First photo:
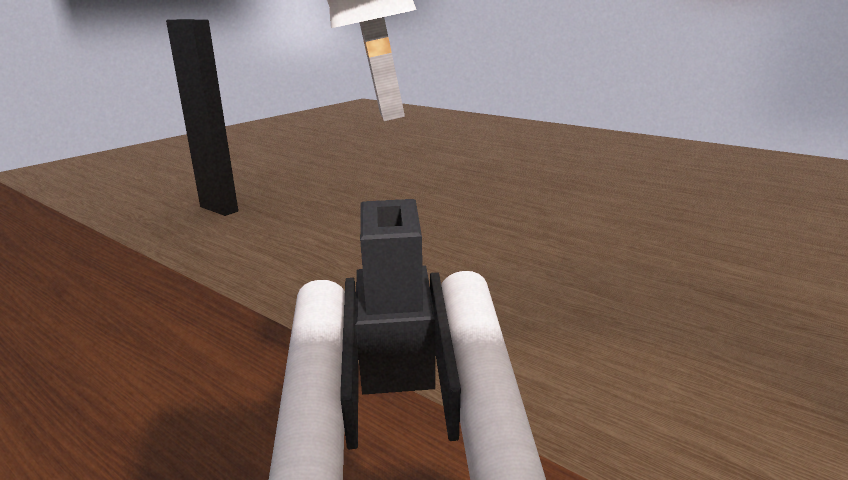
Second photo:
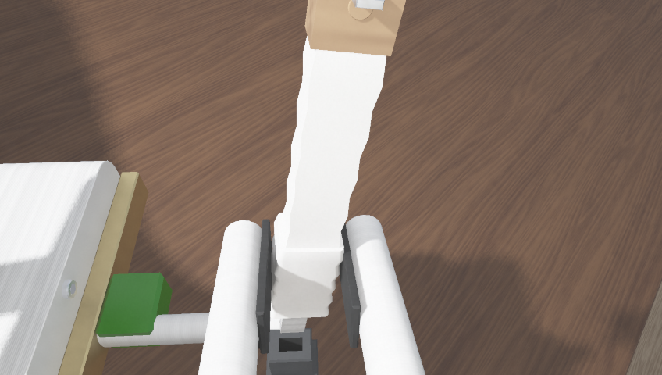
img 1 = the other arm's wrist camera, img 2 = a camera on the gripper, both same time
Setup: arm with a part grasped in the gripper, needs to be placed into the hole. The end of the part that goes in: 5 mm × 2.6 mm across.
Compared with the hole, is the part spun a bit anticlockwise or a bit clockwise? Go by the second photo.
anticlockwise

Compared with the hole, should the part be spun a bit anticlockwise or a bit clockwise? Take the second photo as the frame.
clockwise

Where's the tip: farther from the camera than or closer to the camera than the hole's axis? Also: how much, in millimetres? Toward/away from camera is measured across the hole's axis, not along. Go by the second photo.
1 mm closer

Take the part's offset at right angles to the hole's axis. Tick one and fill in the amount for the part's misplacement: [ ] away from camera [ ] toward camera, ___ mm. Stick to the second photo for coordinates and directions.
Toward camera, 1 mm

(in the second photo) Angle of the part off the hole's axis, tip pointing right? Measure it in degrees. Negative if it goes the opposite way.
-9

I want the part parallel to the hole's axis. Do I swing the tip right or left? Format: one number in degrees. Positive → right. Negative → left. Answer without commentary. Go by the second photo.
9

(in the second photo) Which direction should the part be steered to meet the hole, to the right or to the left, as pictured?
It should be steered to the left.

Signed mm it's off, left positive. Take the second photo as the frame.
-1 mm

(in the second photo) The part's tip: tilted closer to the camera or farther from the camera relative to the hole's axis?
closer

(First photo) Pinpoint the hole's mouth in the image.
[389, 216]

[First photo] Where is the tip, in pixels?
[392, 115]

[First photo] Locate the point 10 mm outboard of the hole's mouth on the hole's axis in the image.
[385, 145]

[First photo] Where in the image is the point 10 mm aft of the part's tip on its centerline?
[373, 30]

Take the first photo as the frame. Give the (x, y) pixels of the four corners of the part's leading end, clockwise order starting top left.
[380, 114], [400, 109], [405, 116], [383, 121]

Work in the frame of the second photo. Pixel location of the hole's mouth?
[290, 344]

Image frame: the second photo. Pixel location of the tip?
[291, 327]

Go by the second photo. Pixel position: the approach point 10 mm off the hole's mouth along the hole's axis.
[288, 328]

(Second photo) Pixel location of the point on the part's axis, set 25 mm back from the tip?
[306, 251]

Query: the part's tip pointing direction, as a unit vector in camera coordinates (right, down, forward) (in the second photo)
[-0.16, 0.73, 0.66]

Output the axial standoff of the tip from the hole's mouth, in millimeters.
14

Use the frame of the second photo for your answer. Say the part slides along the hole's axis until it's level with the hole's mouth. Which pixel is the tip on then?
[293, 348]

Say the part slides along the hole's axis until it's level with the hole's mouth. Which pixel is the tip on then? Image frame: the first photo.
[396, 213]

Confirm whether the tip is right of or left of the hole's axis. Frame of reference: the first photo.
right
